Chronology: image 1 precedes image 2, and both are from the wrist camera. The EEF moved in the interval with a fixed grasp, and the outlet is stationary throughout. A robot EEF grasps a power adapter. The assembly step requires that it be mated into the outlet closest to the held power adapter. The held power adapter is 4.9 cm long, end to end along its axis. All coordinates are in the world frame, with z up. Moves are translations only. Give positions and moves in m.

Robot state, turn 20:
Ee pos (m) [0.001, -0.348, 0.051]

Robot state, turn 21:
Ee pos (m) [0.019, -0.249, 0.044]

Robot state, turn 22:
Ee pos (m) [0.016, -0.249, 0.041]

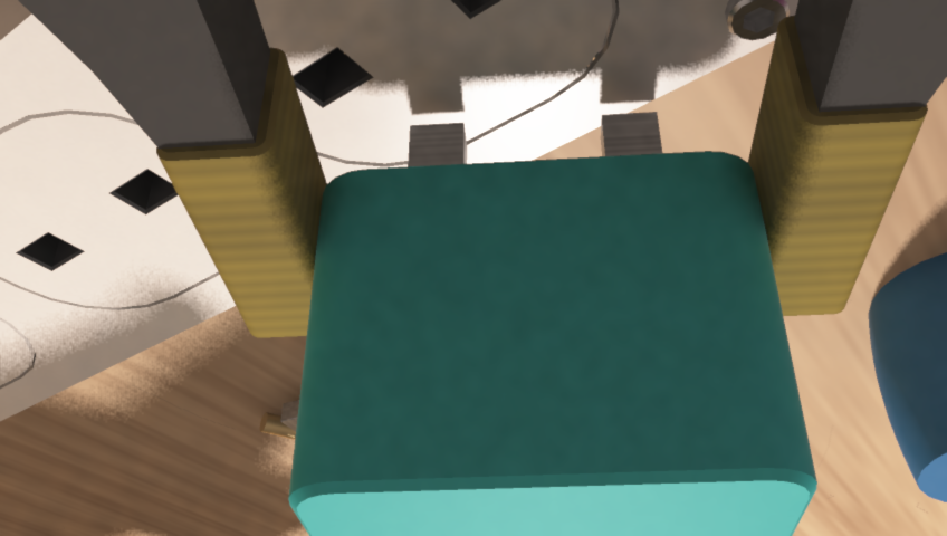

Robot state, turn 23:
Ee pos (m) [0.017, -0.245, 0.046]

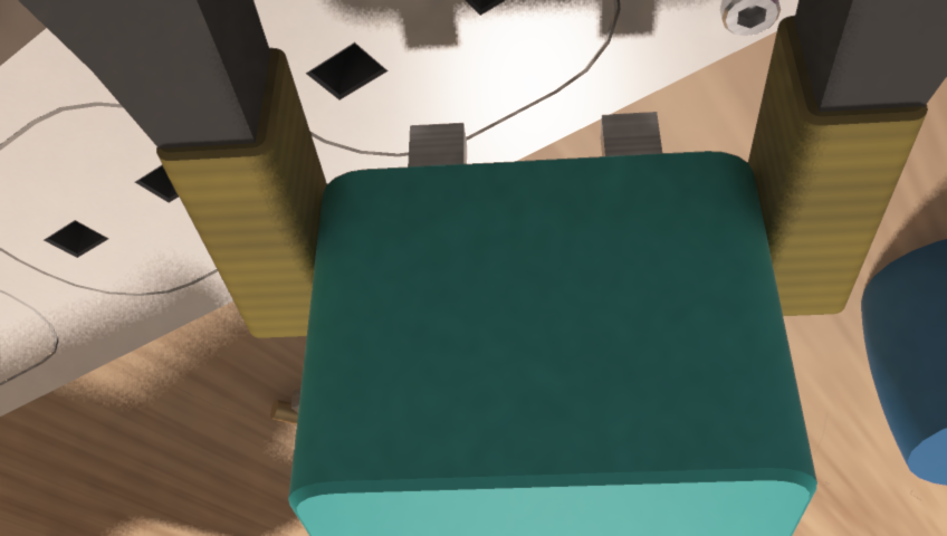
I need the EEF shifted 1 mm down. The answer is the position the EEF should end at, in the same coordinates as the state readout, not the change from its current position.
[0.017, -0.245, 0.045]
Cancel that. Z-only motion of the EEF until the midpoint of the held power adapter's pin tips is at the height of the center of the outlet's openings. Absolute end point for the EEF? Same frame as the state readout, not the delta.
[0.017, -0.245, 0.038]
